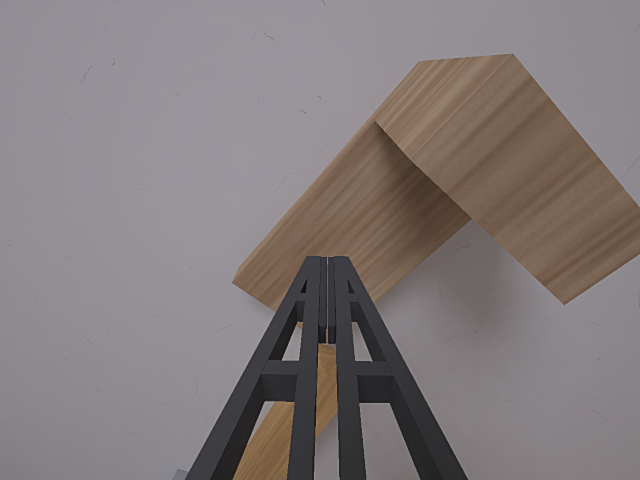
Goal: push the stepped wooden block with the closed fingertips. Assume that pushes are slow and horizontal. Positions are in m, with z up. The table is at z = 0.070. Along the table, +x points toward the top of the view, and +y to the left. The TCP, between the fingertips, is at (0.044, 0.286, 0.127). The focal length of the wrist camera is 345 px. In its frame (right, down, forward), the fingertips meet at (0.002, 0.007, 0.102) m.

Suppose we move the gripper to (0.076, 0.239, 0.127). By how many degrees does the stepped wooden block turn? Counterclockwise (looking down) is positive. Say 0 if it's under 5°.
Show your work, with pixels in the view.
The push goes from (327, 264) to (517, 158).
In the view, it goes mostly right.
The center of mass is at (412, 201). Projected to the push's height, it's at (437, 241).
The push's line passes above the center of mass.
Pushing right, above the center of mass, turns it clockwise.
Answer: -10
